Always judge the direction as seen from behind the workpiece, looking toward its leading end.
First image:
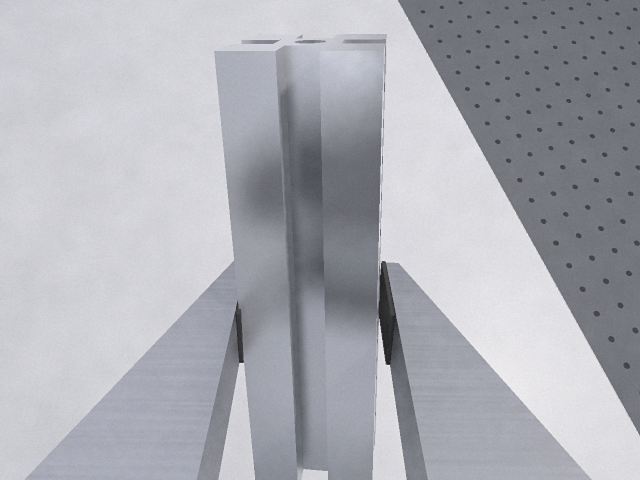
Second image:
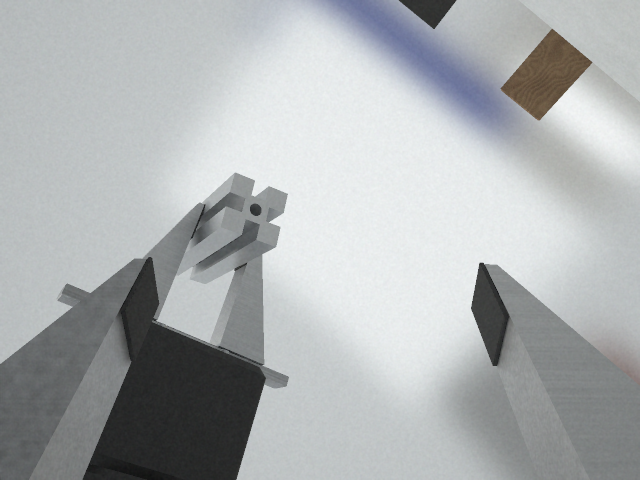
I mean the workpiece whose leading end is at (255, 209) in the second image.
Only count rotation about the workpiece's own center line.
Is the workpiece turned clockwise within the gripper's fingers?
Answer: yes

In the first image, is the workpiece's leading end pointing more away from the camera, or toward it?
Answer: away

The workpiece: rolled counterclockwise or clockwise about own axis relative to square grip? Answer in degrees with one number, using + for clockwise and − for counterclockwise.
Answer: 7
